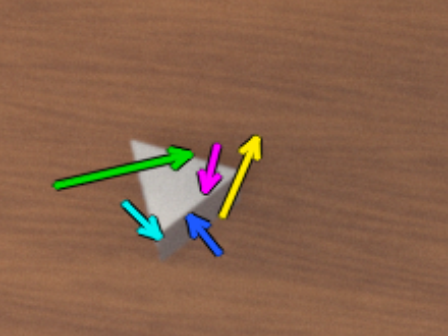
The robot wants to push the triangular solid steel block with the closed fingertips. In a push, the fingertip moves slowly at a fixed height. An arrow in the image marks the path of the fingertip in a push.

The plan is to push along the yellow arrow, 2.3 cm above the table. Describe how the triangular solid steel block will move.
It slides, and turns counterclockwise by about 15° (seen from above).
